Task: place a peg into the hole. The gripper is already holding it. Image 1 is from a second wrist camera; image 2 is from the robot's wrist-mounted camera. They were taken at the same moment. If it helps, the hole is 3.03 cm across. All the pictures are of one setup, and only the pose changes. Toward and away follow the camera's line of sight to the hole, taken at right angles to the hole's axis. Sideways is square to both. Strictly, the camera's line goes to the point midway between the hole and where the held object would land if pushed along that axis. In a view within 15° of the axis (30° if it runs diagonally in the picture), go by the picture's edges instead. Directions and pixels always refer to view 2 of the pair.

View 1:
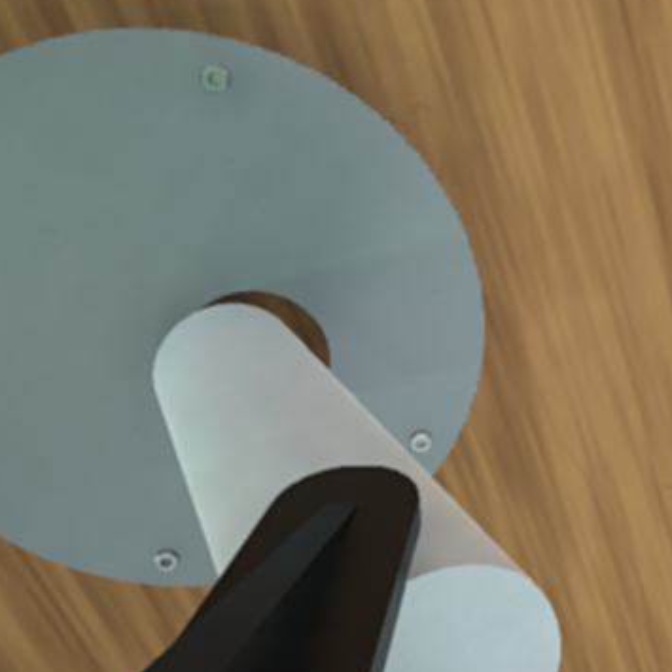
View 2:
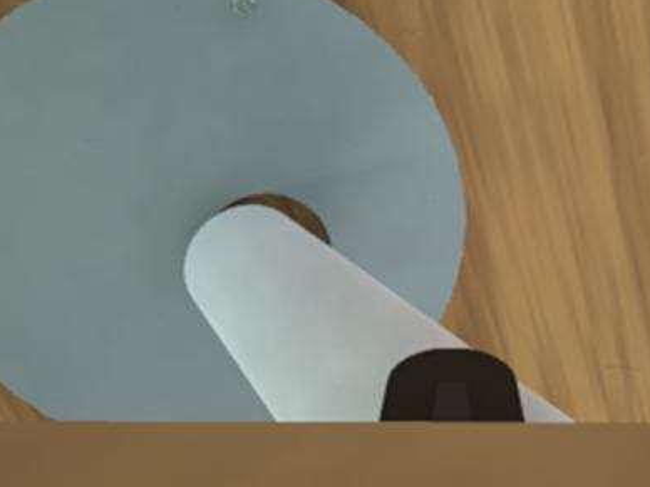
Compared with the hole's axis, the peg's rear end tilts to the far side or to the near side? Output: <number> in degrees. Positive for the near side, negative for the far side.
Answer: 8
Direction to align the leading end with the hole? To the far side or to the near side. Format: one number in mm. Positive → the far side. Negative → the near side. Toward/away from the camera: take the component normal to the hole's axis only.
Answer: -1.0
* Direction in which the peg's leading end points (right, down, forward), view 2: [-0.53, -0.23, 0.81]

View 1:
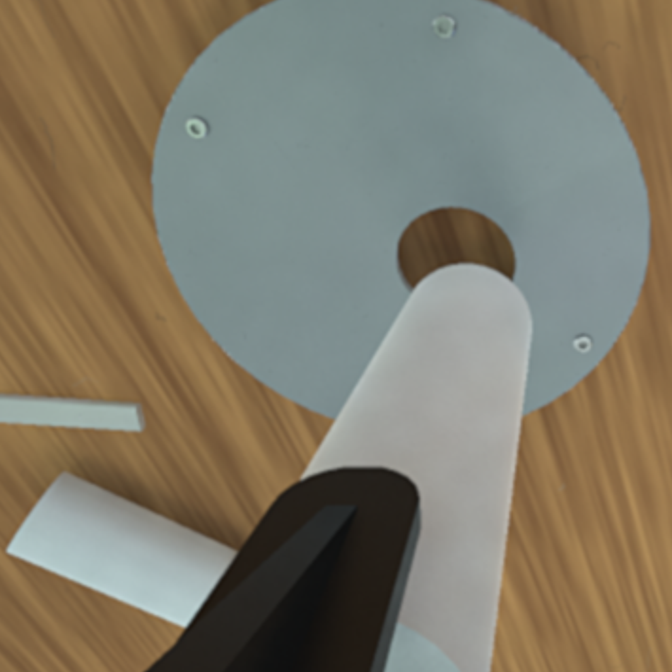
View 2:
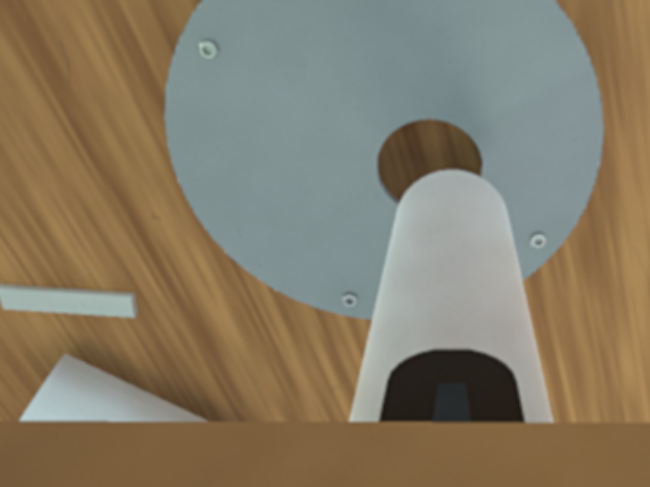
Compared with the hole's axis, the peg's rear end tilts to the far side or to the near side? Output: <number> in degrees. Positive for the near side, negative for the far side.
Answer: 11
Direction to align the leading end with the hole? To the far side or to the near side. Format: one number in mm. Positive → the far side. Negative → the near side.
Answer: -0.1
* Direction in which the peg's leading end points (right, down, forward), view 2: [0.00, -0.33, 0.95]

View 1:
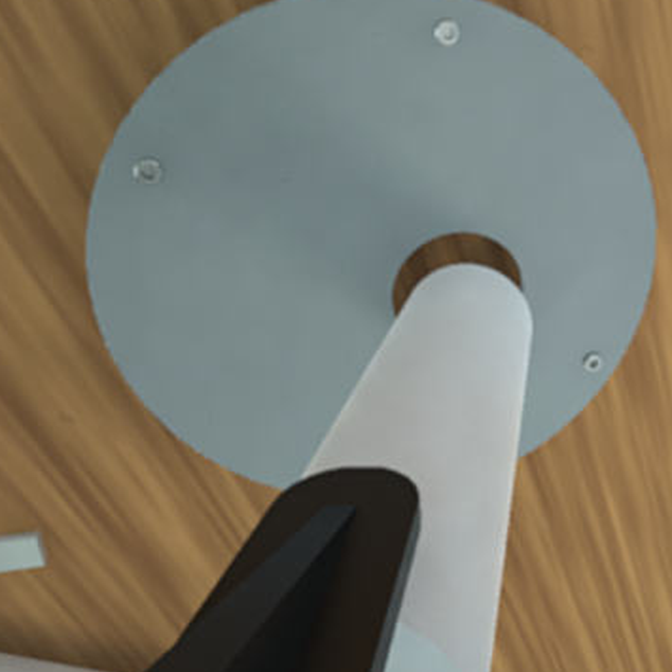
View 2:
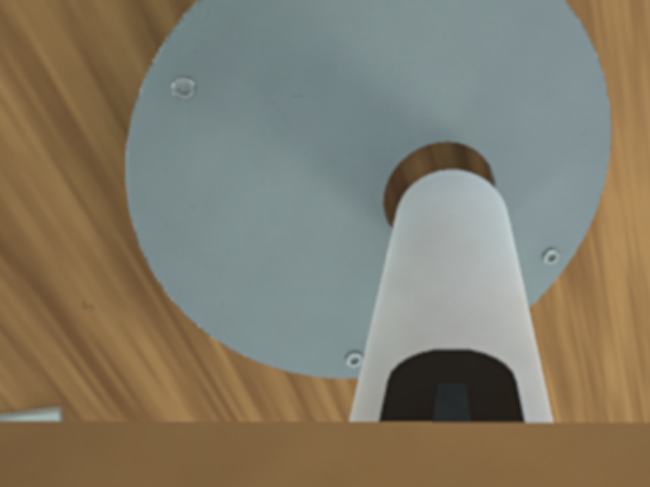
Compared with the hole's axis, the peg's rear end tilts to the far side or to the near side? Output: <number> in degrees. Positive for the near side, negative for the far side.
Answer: 16
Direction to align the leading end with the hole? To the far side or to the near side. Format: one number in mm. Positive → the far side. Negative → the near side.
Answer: -2.4
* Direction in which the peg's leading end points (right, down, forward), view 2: [0.00, -0.33, 0.95]

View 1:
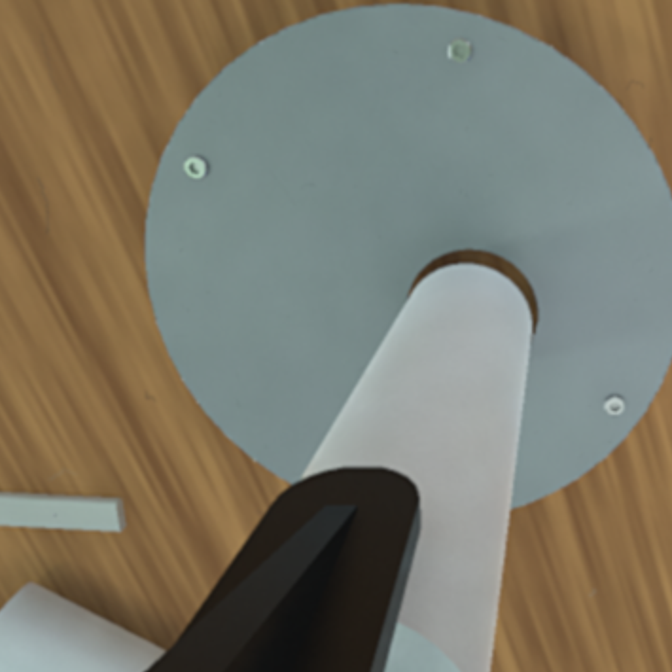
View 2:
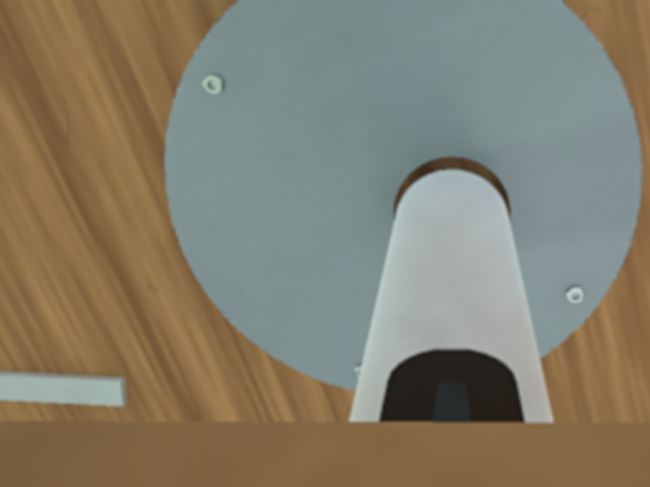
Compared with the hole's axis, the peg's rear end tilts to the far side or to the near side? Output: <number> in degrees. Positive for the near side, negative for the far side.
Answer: 0
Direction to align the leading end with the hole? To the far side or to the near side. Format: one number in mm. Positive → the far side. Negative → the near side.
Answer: 0.0
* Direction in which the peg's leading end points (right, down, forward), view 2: [0.00, -0.33, 0.95]

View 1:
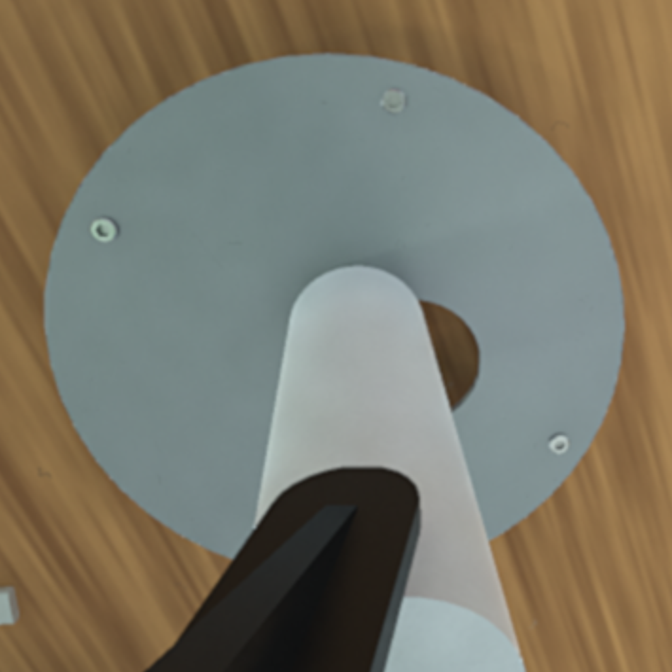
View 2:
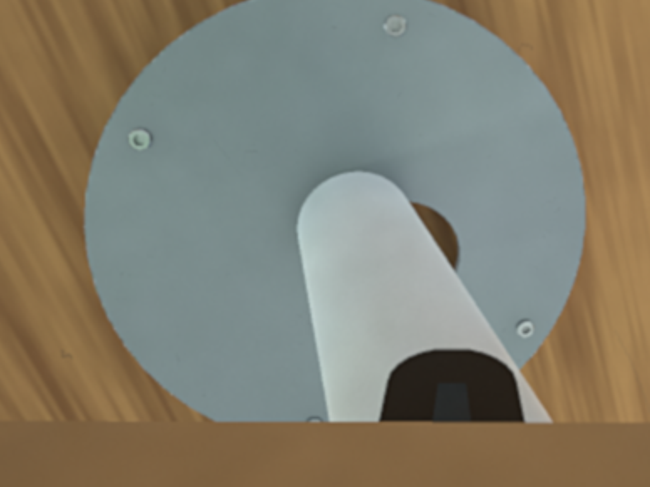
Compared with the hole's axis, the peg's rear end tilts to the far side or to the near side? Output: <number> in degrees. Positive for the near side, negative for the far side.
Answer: -1
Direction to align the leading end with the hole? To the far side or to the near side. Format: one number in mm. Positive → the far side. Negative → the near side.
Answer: 11.4
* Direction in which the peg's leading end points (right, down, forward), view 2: [-0.26, -0.32, 0.91]

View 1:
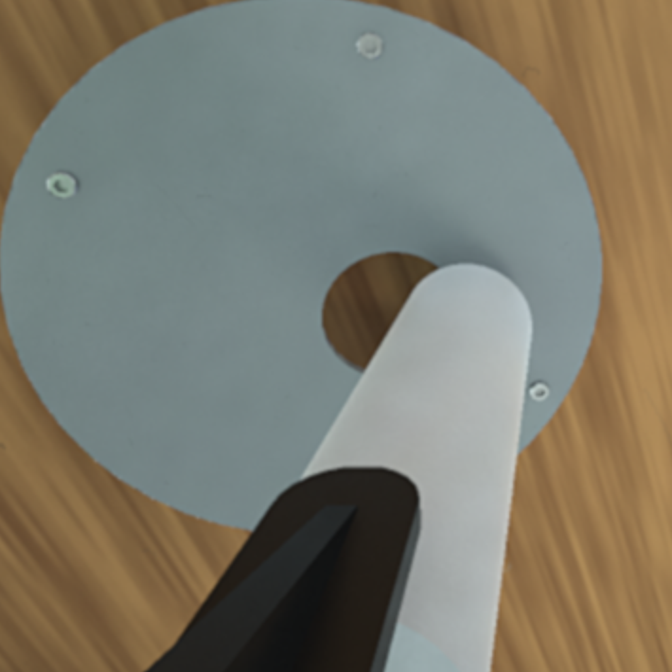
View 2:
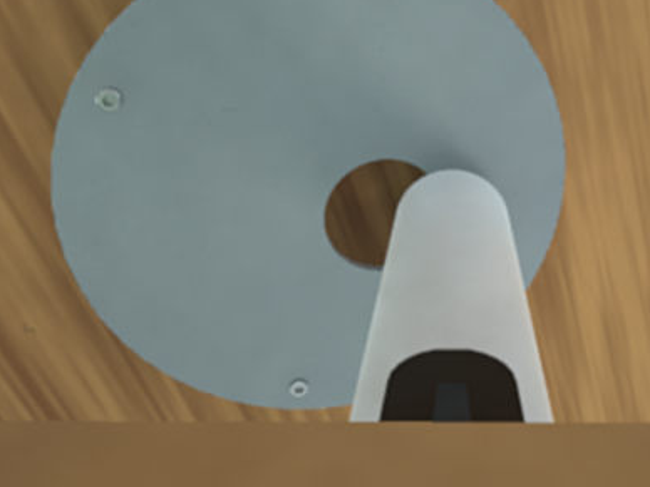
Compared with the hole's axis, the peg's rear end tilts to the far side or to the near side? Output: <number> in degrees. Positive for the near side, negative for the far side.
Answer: 11
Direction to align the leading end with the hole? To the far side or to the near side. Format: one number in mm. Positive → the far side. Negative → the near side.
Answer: -7.9
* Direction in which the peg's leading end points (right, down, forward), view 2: [0.00, -0.33, 0.95]
